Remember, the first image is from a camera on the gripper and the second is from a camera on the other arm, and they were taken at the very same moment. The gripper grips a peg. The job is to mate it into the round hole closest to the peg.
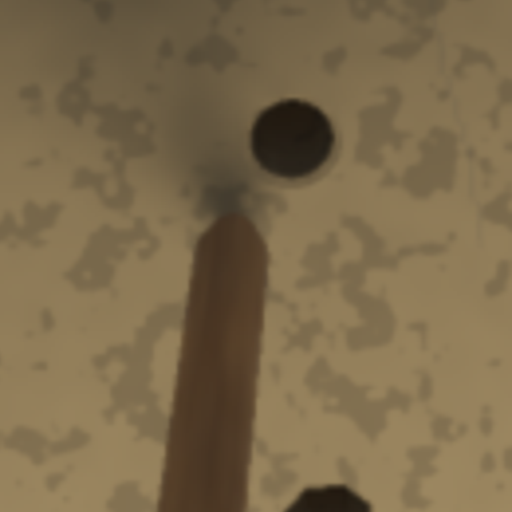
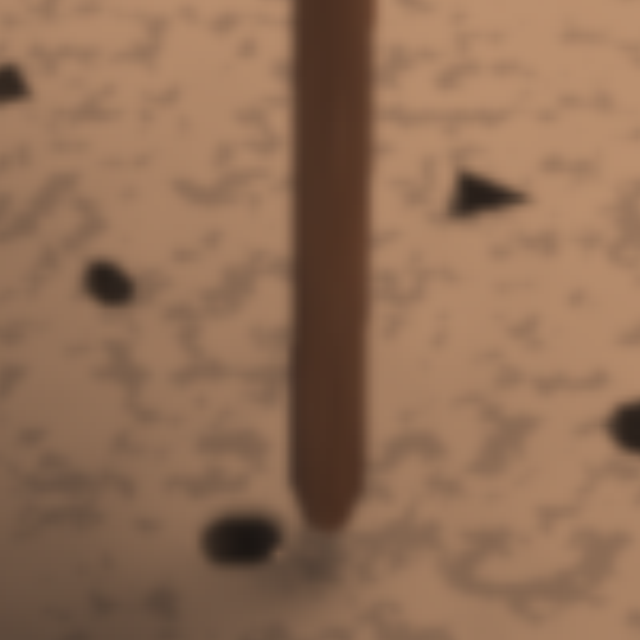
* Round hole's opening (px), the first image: (292, 142)
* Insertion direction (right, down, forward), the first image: [0.00, -0.56, 0.83]
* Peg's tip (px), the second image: (326, 515)
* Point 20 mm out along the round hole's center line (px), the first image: (307, 284)
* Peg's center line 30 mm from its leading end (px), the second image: (333, 99)
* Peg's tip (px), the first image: (233, 235)
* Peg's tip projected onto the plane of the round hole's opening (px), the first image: (232, 214)
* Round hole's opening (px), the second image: (239, 534)
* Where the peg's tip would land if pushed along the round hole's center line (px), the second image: (329, 558)
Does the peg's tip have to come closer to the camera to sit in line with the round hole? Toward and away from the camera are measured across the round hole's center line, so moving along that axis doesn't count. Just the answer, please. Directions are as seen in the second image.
No
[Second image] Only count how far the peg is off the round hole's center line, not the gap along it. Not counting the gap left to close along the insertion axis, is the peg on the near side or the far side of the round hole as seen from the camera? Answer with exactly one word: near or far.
near
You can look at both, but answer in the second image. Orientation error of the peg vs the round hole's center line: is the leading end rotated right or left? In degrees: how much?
Left, 4 degrees
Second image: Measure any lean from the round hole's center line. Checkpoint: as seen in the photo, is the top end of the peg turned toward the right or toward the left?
right
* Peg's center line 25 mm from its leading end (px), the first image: (208, 452)
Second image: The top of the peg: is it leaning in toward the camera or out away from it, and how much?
In toward the camera, 4 degrees
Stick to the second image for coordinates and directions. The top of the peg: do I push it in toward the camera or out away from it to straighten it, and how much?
Out away from the camera, 4 degrees
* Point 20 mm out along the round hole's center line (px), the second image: (218, 257)
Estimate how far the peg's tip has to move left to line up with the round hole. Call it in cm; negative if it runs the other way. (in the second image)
+0.53
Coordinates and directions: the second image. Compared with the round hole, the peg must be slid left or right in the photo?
Left
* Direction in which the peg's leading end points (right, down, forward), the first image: [0.07, -0.59, 0.80]
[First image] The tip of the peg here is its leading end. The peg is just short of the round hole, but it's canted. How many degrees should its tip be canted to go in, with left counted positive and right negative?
+5°
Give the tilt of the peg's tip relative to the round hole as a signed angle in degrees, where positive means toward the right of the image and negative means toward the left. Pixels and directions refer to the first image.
+5°
